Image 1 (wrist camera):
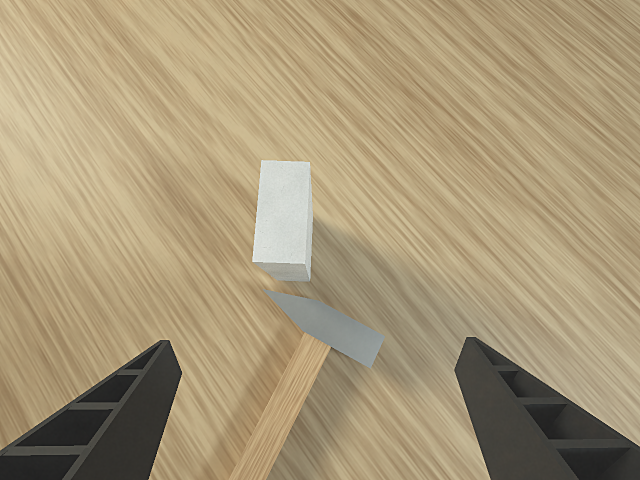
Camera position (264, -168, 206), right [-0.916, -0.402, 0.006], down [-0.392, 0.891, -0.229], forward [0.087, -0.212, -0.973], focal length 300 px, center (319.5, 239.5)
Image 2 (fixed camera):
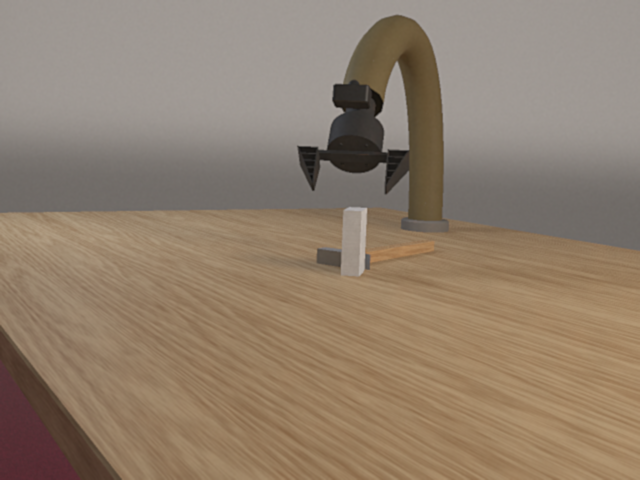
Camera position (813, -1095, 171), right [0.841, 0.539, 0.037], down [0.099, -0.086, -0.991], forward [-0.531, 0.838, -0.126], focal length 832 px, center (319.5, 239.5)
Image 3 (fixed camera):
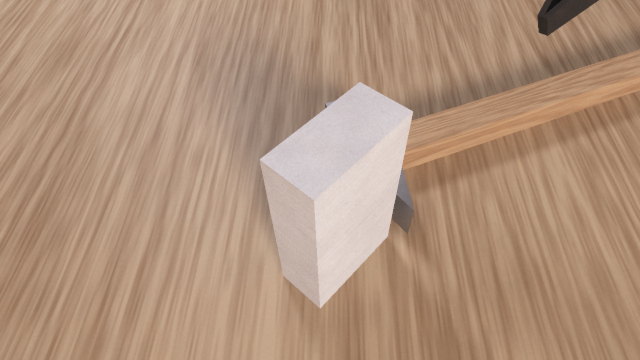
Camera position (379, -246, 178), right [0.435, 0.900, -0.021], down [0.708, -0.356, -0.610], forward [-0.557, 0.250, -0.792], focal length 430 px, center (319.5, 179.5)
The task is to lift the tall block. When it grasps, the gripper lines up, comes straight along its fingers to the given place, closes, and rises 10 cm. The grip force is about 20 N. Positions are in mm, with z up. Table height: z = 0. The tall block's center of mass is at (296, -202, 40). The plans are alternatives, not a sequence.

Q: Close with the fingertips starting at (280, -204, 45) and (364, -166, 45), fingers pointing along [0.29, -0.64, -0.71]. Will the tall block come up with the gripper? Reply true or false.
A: true

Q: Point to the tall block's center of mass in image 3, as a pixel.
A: (338, 206)

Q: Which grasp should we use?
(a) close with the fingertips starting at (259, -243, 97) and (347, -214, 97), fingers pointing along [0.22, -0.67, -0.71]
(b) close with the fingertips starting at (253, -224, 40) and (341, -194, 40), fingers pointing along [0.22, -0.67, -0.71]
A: (b)

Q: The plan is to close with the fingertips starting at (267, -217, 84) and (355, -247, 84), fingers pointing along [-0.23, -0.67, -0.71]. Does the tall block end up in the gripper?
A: No

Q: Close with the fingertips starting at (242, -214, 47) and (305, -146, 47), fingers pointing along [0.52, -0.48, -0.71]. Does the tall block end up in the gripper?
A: No.

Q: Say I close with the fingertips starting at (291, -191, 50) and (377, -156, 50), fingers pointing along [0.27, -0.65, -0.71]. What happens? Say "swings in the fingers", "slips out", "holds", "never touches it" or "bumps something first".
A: bumps something first

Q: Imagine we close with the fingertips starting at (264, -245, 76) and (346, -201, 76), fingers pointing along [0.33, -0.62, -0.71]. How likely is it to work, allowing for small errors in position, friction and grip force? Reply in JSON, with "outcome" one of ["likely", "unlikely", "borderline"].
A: {"outcome": "likely"}

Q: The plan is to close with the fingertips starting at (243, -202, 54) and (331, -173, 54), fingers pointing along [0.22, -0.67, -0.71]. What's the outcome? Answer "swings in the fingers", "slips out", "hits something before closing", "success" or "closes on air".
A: success

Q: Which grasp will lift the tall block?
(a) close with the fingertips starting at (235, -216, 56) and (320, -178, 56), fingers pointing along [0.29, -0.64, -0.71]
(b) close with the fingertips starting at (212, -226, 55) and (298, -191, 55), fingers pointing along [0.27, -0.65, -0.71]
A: (a)

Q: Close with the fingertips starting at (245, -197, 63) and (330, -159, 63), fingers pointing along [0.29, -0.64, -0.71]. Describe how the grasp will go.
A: It's held firmly, and lifts cleanly.
